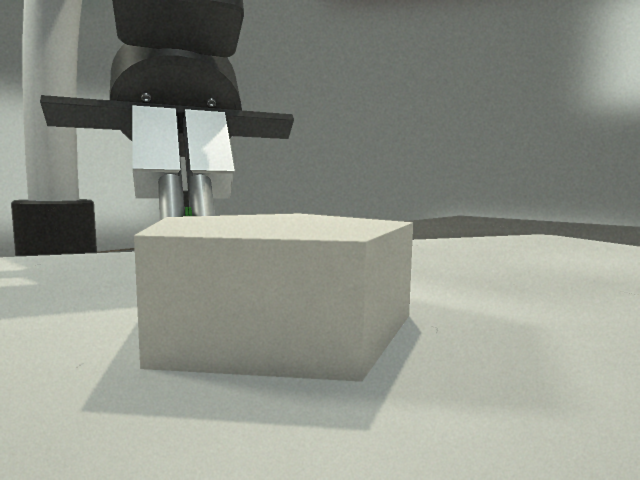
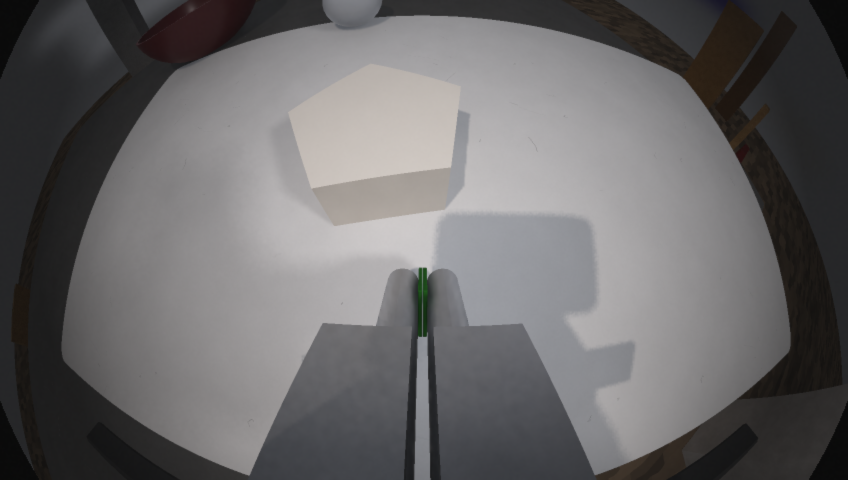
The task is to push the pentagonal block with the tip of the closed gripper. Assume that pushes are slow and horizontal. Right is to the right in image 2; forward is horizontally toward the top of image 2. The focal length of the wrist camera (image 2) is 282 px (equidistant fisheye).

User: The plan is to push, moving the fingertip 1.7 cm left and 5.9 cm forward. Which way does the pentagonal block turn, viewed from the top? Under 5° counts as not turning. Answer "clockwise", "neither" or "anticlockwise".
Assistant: neither
